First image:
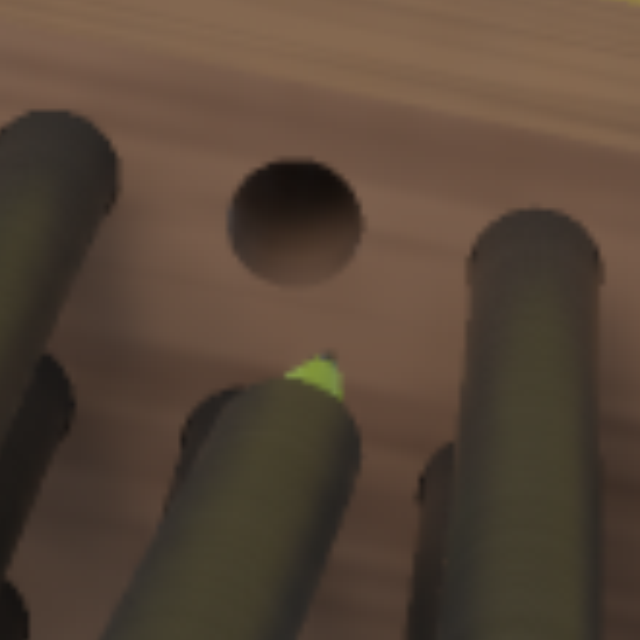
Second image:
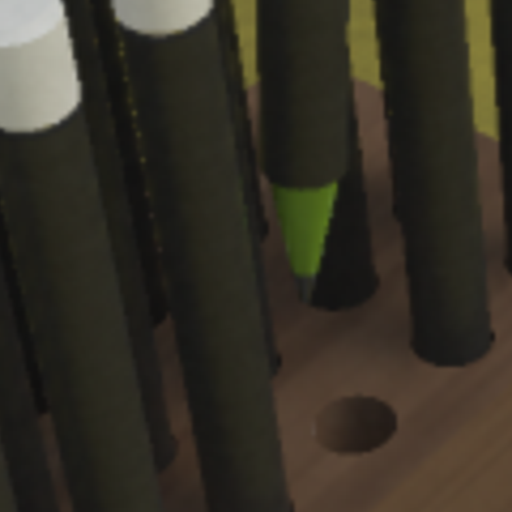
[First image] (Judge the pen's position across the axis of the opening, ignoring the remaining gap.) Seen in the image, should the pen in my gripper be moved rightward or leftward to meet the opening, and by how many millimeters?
Leftward, 4.2 mm

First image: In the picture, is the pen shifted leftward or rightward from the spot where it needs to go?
It's shifted rightward.

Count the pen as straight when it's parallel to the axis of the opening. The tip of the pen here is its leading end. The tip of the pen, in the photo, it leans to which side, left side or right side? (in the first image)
right

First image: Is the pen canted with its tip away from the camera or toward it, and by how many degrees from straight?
Tip away from the camera, 4°

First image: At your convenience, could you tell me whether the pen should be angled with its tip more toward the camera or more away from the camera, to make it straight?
Toward

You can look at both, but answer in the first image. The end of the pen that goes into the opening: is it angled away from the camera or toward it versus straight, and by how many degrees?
Away from the camera, 4°
